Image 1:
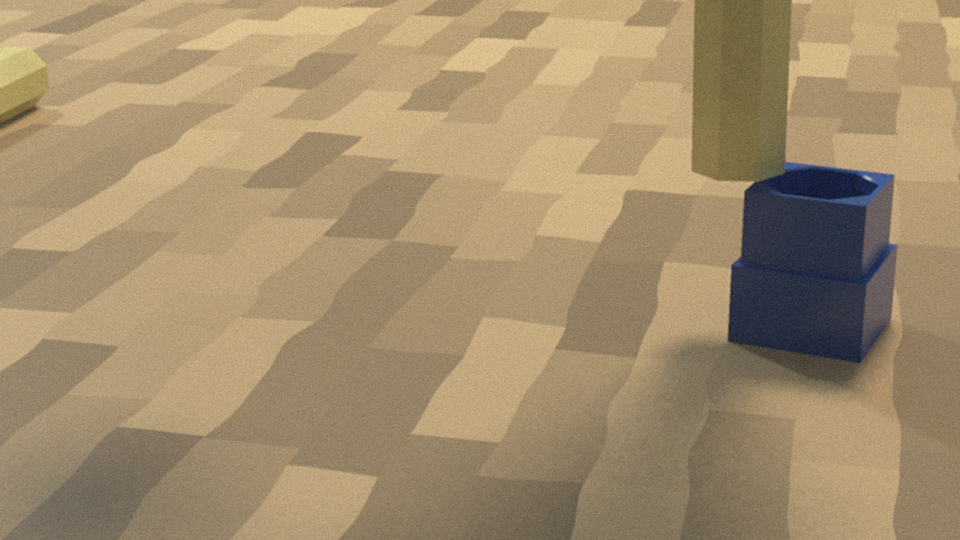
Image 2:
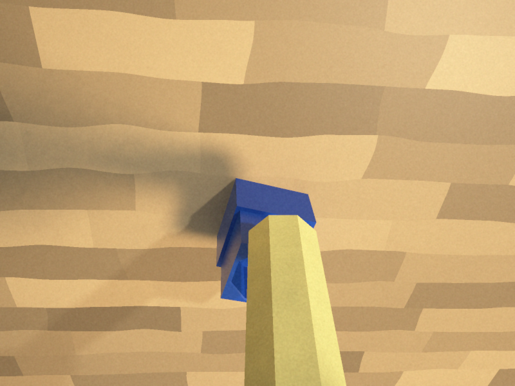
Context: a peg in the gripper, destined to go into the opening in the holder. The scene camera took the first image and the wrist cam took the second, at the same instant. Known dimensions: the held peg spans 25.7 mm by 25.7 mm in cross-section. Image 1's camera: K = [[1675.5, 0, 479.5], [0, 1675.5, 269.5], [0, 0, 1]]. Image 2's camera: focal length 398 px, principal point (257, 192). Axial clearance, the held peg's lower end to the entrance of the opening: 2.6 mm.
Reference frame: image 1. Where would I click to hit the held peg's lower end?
(738, 165)

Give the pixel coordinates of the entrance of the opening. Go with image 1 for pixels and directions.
(820, 182)

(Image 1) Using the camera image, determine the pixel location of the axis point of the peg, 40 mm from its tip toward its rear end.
(742, 26)

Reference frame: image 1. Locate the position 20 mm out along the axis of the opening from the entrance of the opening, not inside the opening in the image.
(825, 112)

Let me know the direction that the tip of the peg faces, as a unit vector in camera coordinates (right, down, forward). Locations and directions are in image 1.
[0.03, 0.92, 0.39]

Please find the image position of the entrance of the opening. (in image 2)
(268, 278)

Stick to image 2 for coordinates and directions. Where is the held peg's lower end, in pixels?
(281, 241)

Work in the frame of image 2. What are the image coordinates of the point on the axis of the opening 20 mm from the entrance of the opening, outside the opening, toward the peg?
(273, 317)

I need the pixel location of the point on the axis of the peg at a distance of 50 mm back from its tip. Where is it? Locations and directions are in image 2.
(291, 356)

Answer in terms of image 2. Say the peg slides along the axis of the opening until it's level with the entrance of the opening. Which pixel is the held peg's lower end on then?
(281, 237)

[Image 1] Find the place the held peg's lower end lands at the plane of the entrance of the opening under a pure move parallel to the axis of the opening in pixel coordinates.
(737, 174)

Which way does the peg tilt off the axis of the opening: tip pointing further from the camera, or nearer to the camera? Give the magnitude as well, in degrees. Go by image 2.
Further, 1.6 deg

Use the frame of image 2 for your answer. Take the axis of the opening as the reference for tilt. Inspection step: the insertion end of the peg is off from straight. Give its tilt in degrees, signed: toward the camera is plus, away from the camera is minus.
-1.6°

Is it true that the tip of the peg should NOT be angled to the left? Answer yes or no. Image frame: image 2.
no

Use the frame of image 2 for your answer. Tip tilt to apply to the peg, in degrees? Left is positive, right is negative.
+3.4°

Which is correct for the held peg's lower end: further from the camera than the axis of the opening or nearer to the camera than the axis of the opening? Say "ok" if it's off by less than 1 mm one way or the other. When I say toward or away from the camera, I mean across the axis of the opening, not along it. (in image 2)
Nearer

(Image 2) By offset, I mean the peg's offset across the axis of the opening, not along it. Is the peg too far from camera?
No
